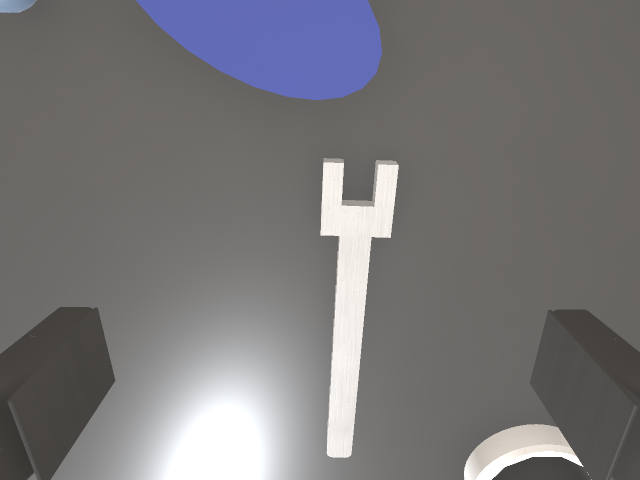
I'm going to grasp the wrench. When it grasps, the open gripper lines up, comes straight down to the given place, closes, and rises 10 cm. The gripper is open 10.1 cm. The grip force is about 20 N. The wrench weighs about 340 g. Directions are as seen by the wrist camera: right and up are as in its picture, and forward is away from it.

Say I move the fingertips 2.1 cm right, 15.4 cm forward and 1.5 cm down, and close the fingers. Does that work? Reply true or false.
true

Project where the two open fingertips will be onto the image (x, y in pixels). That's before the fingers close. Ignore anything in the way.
(271, 305) and (438, 306)

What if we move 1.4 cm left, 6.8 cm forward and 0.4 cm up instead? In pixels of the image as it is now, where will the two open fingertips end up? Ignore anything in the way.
(158, 292) and (411, 293)

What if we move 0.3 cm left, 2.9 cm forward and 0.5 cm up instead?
(147, 306) and (478, 307)

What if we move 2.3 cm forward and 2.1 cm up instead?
(149, 254) and (497, 256)
